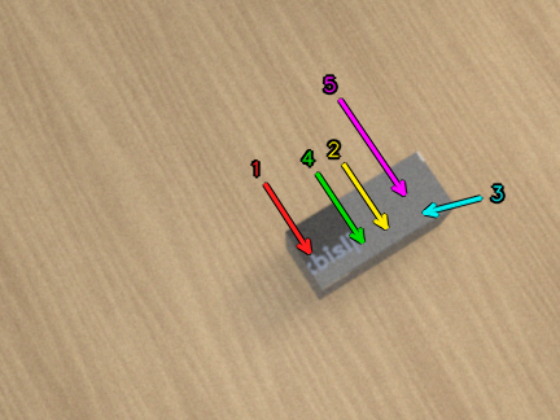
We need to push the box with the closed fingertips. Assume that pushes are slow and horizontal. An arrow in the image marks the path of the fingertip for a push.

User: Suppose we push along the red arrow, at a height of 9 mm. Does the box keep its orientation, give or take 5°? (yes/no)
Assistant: no
